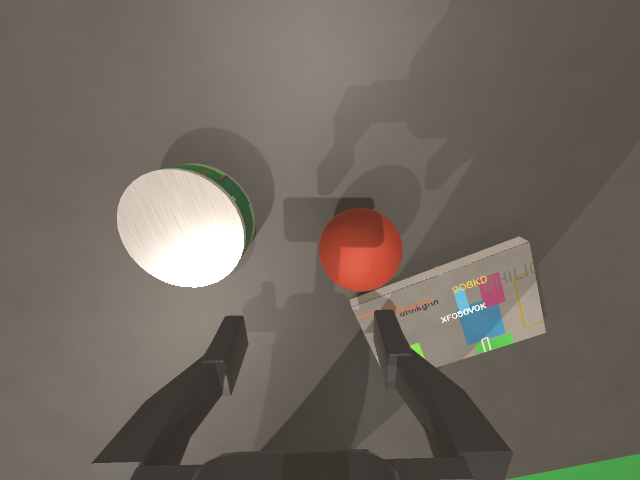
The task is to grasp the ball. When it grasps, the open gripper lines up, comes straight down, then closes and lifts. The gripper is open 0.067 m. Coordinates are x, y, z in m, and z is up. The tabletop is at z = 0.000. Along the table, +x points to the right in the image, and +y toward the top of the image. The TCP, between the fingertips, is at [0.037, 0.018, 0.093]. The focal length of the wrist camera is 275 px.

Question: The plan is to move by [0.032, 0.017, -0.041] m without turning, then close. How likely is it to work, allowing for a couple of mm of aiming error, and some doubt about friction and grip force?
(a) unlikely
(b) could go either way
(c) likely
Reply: a

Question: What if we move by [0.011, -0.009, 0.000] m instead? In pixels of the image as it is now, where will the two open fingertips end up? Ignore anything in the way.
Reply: [268, 344] and [392, 339]

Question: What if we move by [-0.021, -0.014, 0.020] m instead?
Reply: [194, 381] and [334, 376]
